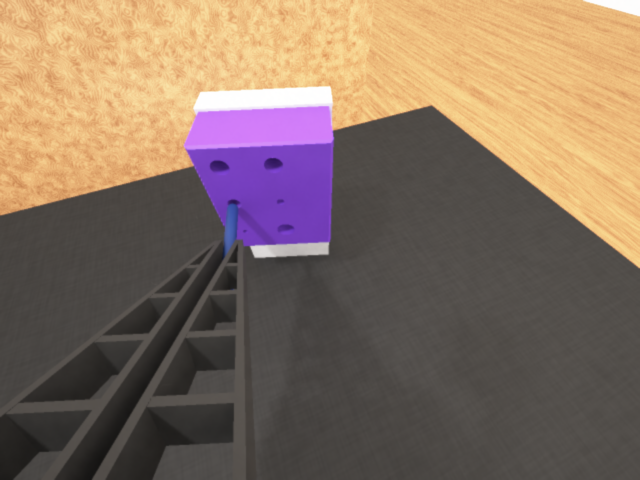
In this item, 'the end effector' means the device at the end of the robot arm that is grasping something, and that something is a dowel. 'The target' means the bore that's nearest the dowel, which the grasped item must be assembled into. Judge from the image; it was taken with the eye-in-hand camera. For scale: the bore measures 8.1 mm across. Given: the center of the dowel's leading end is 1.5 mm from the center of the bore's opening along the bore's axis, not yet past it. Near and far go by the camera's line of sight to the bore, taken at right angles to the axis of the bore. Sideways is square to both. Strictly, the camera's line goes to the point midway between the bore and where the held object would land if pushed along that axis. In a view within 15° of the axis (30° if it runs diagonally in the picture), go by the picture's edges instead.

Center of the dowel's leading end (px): (233, 205)
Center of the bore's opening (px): (234, 204)
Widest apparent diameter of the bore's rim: 12 px
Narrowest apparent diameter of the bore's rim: 8 px
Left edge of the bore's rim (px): (228, 203)
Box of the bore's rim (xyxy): [228, 200, 240, 208]
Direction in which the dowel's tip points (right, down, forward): [-0.12, -0.82, 0.57]
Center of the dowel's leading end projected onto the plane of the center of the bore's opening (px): (233, 203)
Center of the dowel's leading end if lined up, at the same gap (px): (234, 205)
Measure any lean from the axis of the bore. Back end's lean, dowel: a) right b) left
a
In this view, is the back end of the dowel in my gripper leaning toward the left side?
No
